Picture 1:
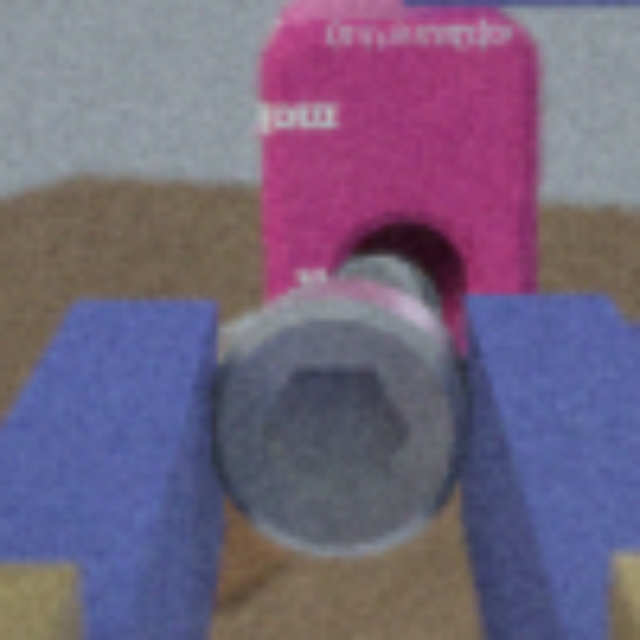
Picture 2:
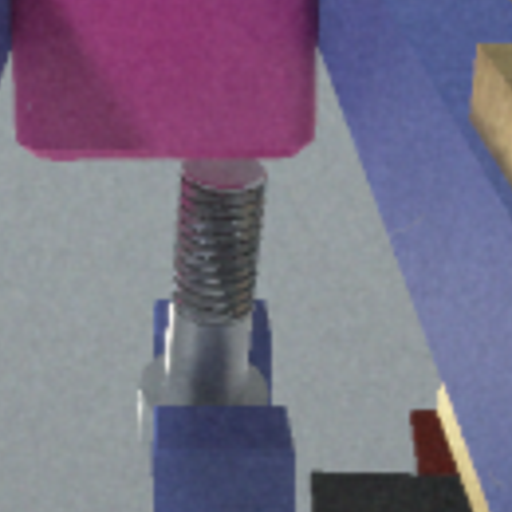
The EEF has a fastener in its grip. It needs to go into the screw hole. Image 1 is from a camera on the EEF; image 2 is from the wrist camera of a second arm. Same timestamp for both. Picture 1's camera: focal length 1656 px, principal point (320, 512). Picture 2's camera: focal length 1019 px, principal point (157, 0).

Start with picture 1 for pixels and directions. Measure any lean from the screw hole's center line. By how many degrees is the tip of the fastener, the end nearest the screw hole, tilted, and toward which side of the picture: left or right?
5° to the right
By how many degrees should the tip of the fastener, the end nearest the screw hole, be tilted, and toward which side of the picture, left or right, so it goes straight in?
5° to the left
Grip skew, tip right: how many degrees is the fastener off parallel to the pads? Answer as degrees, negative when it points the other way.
+5
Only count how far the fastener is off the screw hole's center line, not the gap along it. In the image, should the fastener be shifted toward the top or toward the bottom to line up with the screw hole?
Toward the top
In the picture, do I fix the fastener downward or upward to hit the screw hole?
Fix it upward in the picture.
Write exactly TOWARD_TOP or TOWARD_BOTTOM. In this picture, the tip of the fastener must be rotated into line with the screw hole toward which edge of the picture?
TOWARD_TOP
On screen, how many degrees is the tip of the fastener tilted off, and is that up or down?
4°, down
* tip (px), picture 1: (378, 315)
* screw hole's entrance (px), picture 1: (405, 288)
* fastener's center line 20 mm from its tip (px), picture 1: (362, 360)
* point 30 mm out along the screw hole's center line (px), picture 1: (420, 377)
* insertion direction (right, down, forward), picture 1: [0.01, -0.37, 0.93]
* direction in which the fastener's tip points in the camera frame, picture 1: [0.10, -0.30, 0.95]
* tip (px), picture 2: (224, 166)
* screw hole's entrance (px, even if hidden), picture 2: (217, 128)
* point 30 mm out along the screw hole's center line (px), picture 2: (217, 338)
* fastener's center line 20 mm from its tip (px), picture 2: (212, 295)
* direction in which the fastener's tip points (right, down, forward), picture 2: [0.06, -0.95, -0.30]
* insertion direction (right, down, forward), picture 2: [-0.01, -0.98, -0.21]
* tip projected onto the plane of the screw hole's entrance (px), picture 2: (224, 121)
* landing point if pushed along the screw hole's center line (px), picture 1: (376, 299)
